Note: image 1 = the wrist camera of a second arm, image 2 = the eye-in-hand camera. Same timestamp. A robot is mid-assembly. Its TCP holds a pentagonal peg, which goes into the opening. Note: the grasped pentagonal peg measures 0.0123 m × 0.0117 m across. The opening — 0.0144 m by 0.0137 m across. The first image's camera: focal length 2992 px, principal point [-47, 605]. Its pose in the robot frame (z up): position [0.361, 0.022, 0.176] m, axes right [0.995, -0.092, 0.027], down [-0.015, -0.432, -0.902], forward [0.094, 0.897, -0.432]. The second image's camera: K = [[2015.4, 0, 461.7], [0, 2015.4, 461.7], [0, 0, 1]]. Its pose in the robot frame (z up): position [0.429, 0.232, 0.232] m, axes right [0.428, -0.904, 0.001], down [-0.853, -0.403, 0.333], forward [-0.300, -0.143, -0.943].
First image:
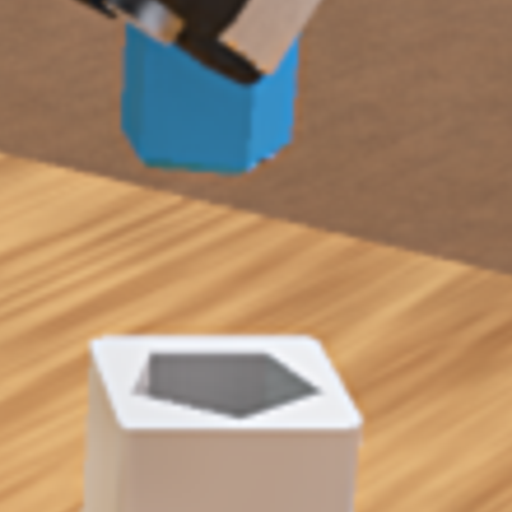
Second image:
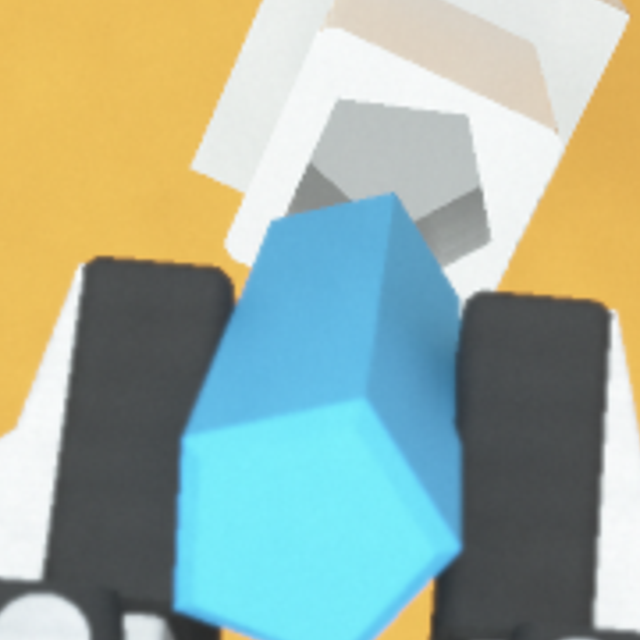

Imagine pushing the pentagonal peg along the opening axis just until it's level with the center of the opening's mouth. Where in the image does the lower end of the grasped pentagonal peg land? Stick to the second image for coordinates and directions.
[366, 223]
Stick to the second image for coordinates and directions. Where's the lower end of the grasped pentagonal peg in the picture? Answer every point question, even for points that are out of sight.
[354, 285]
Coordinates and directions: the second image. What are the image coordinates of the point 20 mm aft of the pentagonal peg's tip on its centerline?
[335, 383]
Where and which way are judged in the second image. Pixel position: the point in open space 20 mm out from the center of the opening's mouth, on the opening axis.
[381, 266]
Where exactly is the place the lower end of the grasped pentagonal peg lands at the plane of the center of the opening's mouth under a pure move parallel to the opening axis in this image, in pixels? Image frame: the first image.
[186, 377]
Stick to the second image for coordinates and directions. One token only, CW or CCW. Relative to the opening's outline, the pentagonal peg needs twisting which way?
CW
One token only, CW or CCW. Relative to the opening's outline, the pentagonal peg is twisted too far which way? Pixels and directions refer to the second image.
CCW
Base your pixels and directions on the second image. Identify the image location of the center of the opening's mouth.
[392, 195]
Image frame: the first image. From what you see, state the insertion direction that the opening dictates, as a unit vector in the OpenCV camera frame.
[-0.03, 0.90, 0.43]
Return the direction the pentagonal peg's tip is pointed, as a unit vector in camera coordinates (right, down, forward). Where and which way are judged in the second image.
[0.00, -0.33, 0.94]
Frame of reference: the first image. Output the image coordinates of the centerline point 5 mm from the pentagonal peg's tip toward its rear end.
[205, 84]
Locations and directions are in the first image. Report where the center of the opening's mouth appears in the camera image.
[222, 381]
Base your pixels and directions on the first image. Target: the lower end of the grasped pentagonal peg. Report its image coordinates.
[201, 153]
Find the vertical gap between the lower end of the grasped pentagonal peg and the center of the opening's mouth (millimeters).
17.1
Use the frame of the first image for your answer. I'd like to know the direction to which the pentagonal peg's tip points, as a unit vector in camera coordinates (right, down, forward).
[-0.03, 0.90, 0.43]
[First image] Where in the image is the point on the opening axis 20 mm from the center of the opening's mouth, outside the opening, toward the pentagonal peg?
[241, 116]
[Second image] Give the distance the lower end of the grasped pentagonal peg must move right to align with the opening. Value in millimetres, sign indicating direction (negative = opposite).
1.8
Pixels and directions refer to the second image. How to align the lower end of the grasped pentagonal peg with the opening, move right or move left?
right
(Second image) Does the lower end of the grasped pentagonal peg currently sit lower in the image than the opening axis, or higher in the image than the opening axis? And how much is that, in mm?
1.9 mm lower
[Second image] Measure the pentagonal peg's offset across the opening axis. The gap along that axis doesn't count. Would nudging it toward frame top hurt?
No
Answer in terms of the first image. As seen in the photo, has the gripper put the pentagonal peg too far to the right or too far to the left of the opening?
It has put it too far to the left.
